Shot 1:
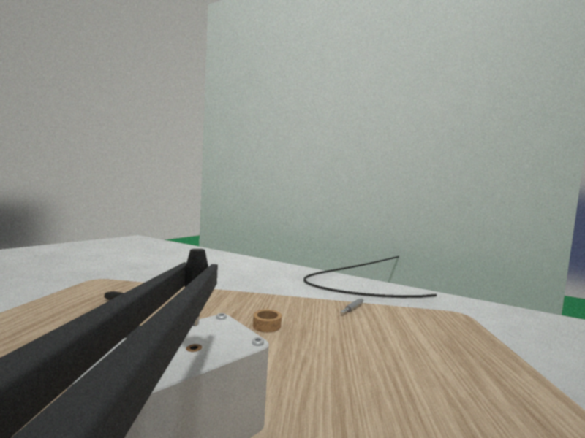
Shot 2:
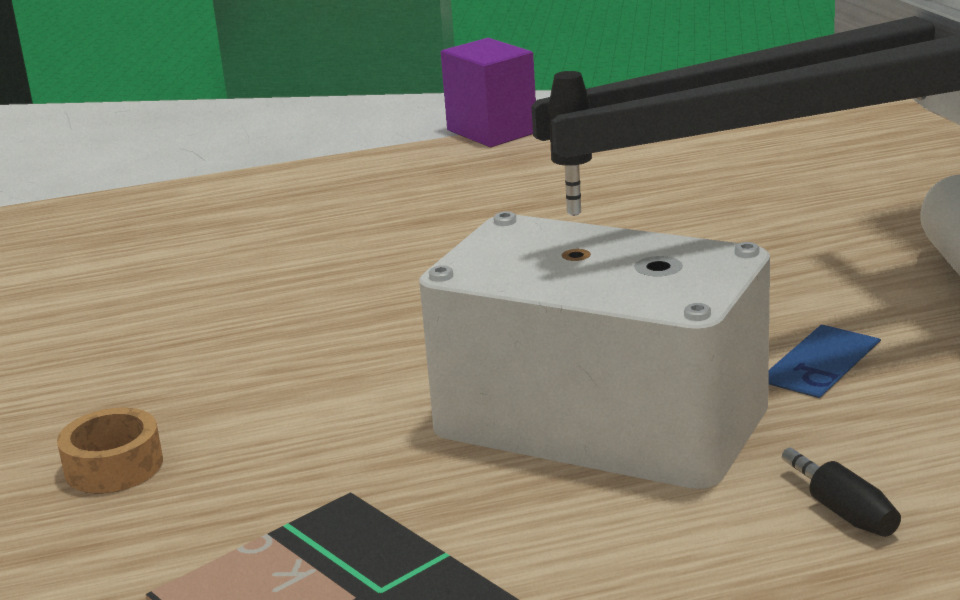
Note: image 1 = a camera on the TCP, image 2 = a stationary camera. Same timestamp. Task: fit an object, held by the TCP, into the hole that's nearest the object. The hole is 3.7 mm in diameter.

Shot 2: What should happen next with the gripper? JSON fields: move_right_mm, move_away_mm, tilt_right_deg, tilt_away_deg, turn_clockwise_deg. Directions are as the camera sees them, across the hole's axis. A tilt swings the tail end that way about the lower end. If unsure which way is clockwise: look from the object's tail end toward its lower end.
{"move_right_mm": 0.0, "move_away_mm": 0.0, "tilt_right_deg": 0, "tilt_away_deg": 0, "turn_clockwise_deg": 0}

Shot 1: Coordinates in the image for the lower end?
(194, 325)

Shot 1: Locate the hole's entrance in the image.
(194, 347)

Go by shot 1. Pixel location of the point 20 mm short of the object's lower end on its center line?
(196, 281)

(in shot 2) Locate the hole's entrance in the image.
(576, 254)

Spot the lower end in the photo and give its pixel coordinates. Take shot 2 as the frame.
(574, 213)

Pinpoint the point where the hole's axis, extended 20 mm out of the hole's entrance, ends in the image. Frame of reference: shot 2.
(572, 177)

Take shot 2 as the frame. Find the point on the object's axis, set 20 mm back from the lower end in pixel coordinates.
(570, 133)

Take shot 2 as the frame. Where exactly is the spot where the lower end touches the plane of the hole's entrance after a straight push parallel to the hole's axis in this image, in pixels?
(576, 254)

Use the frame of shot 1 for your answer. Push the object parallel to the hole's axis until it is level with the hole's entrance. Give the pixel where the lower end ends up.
(194, 347)
